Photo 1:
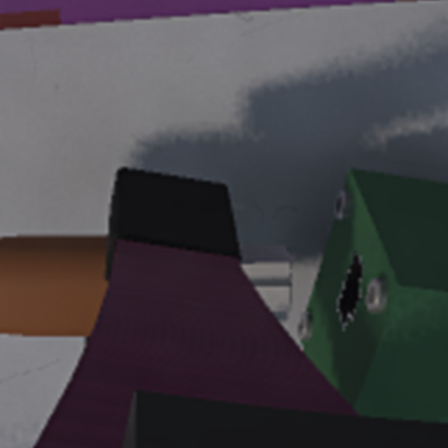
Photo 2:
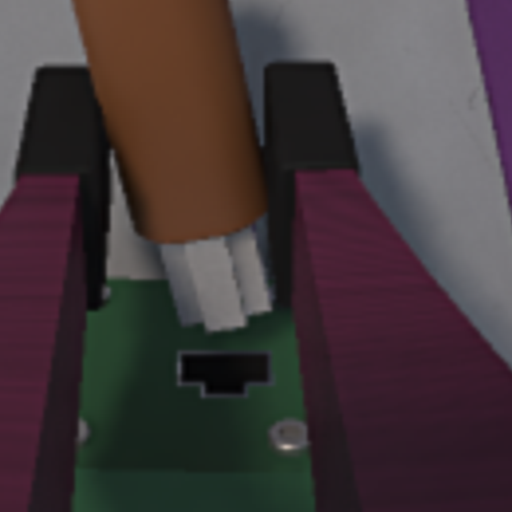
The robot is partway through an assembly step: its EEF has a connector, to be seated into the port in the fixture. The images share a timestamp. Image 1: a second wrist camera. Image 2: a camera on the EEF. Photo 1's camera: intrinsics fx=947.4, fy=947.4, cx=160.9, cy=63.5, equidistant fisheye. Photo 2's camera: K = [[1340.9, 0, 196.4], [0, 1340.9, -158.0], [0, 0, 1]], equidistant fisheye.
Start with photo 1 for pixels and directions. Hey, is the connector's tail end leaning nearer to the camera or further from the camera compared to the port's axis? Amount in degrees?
Further, 5°
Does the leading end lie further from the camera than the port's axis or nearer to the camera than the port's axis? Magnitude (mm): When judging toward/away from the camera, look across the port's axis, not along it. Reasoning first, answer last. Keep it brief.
Photo 1: leading end at (287, 282), port at (350, 288)
Photo 2: leading end at (225, 304), port at (225, 368)
Let g be the gap along the axis, d the offset away from photo 1's camera, and s the offset downward in photo 1
s ≈ 0.4 mm
In photo 1 it looks 10.9 mm out along the axis: 0.95 g + 0.3 d = 10.9
In photo 2 it looks 0.1 mm across the axis (right is positive): -0.5 d - 0.86 s = 0.1
Solving: g = 11.8 mm, d = -0.9 mm
Final answer: Nearer, 0.9 mm
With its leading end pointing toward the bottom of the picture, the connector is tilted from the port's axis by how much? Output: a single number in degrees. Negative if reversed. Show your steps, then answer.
Leading end at (287, 282)
30 mm back along its center line: (113, 286)
If it were straight, that would be at (115, 256)
The difference has a component of 29.7 px toward the bottom of the picture
At about 5.83 px/mm, that's 29.7 / 5.83 = 5.1 mm
Its tail end leans asin(5.1 / 30) = 10° that way, so its leading end points toward the top of the picture
Final answer: -10
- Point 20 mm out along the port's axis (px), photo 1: (240, 273)
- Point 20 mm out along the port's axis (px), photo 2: (224, 248)
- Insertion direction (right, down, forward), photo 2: [0.01, 0.96, 0.29]
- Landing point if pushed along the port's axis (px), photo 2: (225, 373)
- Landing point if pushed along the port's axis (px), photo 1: (351, 290)
